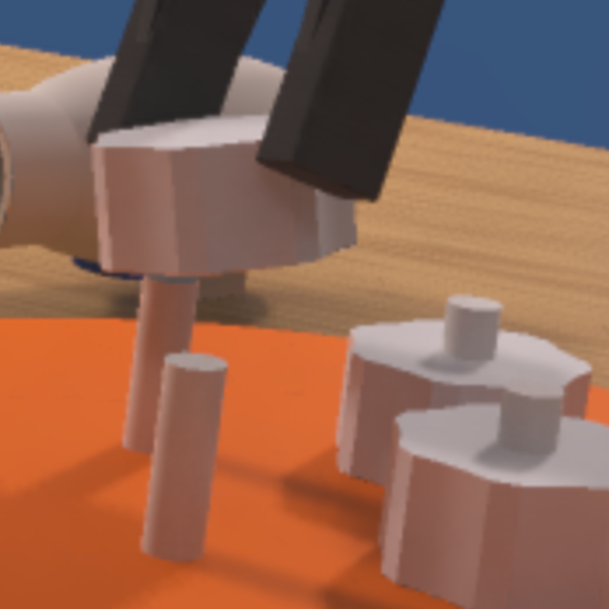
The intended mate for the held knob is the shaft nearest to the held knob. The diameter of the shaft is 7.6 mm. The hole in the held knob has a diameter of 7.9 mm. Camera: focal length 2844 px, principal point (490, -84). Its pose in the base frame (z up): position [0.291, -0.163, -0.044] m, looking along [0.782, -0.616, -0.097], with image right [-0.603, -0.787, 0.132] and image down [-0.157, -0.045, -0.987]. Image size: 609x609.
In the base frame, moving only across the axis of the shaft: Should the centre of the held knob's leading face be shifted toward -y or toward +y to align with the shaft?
+y

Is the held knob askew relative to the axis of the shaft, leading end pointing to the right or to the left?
Right

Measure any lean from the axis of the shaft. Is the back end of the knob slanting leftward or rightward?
It slants leftward.

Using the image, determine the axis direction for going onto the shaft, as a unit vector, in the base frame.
[0.00, 0.00, -1.00]

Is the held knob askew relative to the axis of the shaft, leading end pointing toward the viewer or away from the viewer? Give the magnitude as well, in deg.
4° toward

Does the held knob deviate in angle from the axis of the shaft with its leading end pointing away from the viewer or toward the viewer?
Toward

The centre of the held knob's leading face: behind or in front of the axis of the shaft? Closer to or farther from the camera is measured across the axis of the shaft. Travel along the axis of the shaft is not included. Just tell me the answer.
In front

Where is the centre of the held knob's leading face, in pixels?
(227, 253)

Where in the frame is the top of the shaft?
(171, 276)

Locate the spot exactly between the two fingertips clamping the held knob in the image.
(224, 171)

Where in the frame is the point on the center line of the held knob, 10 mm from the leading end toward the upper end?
(222, 179)

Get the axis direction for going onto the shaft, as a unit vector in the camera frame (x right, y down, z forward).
[-0.13, 0.99, 0.10]

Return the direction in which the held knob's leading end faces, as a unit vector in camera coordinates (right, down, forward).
[0.07, 1.00, 0.04]

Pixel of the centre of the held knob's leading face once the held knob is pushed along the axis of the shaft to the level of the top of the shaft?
(222, 297)

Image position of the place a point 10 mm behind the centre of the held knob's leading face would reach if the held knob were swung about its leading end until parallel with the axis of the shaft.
(237, 180)
